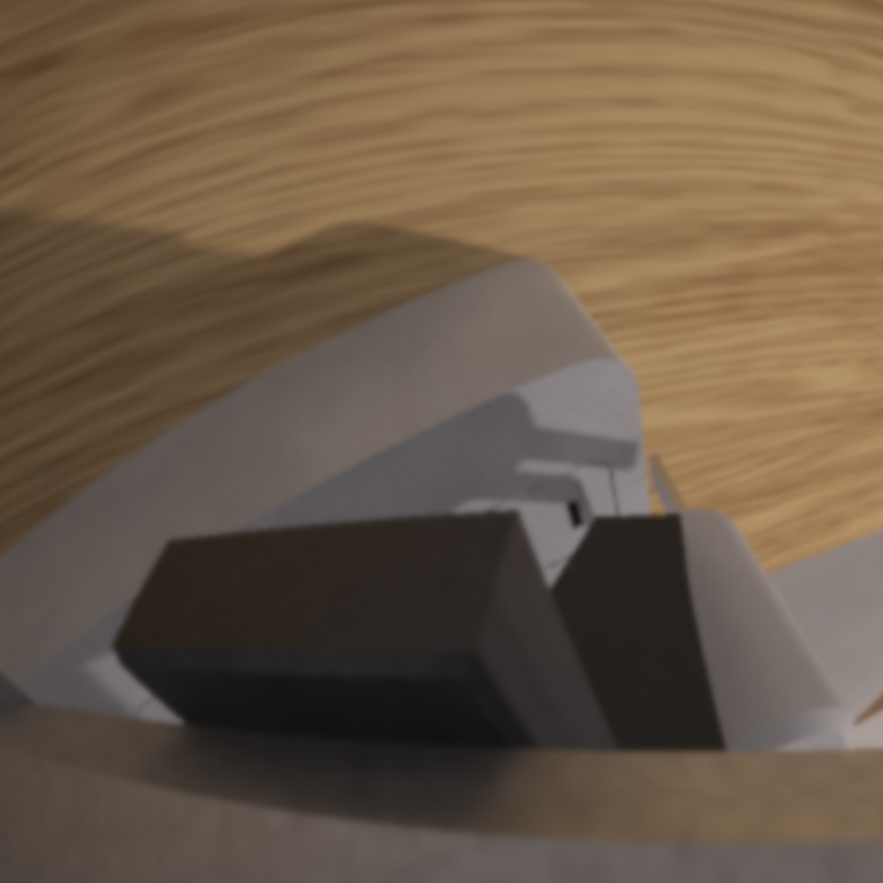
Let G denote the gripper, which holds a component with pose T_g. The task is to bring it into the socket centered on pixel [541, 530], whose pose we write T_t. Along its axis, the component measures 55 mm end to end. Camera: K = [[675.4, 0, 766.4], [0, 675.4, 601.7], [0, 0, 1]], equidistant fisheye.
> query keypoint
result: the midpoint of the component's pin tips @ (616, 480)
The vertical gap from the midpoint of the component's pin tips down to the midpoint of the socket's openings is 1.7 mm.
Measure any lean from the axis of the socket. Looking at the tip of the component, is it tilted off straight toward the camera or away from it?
Away
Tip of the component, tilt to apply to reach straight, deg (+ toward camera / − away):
13°
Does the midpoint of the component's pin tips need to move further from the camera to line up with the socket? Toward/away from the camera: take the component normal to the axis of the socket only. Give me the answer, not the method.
yes
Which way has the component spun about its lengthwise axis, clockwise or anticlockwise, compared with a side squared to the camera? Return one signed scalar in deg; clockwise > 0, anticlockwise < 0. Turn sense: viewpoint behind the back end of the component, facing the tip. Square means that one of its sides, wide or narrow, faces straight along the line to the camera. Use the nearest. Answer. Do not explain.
9
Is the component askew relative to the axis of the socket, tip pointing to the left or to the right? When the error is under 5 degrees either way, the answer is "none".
right
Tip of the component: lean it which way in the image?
Left
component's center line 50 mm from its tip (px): (743, 745)
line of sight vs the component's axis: 41 degrees
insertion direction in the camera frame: [-0.54, -0.76, 0.35]
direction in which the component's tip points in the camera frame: [-0.42, -0.71, 0.56]
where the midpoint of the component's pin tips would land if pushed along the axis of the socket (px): (612, 473)
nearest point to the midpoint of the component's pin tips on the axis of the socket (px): (545, 537)
